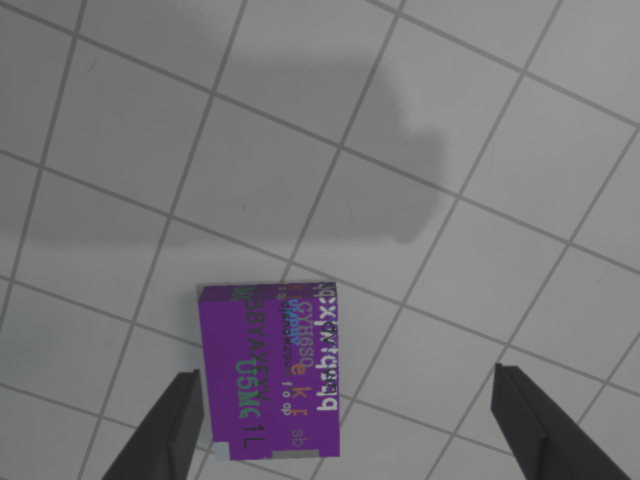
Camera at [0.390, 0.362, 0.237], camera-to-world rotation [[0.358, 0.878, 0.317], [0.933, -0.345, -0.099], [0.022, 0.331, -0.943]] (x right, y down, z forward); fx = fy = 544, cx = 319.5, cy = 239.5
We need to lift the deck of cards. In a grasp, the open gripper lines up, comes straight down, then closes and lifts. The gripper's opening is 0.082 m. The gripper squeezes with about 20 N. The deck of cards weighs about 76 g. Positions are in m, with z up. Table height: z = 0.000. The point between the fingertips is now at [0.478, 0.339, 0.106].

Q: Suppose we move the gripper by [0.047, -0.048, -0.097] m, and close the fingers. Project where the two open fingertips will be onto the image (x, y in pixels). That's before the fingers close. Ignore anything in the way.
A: [189, 380] and [357, 377]

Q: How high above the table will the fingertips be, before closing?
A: 0.009 m

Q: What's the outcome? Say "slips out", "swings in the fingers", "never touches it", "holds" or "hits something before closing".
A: holds

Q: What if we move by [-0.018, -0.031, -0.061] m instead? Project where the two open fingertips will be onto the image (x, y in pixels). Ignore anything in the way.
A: [138, 286] and [352, 282]

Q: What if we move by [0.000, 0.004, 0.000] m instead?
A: [214, 387] and [505, 381]

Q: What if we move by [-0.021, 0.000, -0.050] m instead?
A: [202, 260] and [432, 256]

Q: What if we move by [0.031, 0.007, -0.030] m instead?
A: [275, 406] and [508, 400]
